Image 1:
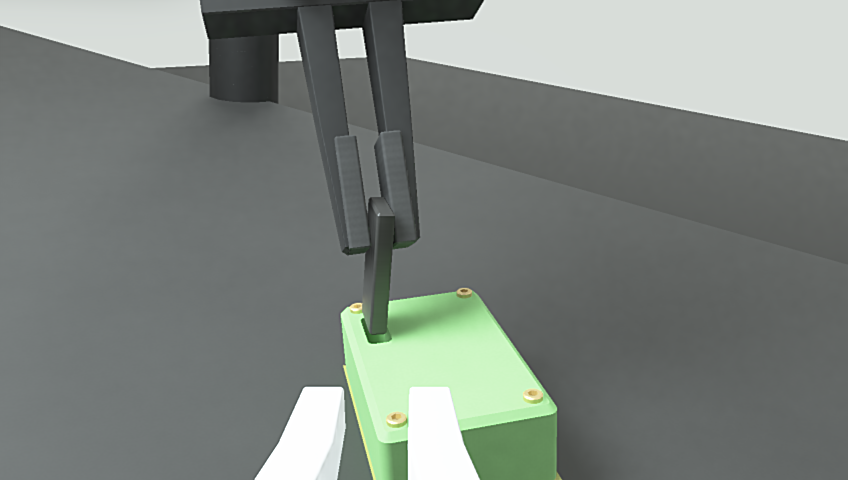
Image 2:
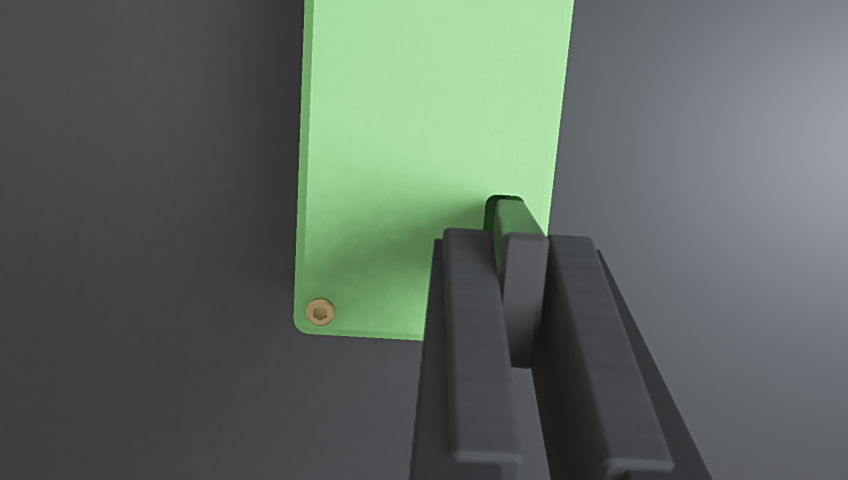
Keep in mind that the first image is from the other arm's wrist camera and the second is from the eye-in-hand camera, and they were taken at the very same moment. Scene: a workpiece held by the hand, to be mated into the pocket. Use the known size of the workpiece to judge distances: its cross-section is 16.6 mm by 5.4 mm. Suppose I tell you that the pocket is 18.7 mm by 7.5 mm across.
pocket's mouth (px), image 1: (375, 329)
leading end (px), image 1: (373, 323)
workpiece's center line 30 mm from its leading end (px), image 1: (379, 232)
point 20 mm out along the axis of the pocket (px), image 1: (371, 270)
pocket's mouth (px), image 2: (501, 244)
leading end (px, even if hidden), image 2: (506, 244)
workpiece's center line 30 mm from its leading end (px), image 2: (515, 284)
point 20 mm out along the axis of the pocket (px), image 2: (522, 270)
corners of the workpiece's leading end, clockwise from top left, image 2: (499, 202), (521, 204), (513, 285), (492, 283)
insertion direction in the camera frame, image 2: [-0.04, -0.18, 0.98]
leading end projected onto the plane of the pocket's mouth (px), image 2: (504, 242)
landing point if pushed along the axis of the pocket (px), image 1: (374, 330)

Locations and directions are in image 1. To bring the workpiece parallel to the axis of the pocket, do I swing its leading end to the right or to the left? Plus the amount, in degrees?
right, 7.6°

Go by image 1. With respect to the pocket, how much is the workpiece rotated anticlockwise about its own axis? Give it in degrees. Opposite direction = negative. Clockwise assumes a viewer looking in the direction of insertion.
0.0

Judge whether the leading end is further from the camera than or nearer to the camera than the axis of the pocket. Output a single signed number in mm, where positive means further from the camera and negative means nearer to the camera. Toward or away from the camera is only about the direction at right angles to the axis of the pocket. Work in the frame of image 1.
-0.5

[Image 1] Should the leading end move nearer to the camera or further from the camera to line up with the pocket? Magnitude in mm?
further, 0.5 mm

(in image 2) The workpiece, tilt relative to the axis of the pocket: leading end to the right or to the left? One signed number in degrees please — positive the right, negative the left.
7.5

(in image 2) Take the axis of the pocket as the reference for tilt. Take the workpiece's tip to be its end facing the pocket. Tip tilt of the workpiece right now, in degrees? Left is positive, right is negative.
-7.5°

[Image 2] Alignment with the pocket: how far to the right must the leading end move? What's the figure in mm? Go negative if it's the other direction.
-0.6

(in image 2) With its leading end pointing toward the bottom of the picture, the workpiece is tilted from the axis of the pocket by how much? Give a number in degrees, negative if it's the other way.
1.1

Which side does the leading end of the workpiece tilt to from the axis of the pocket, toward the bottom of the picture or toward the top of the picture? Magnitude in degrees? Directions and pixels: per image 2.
down, 1.1°
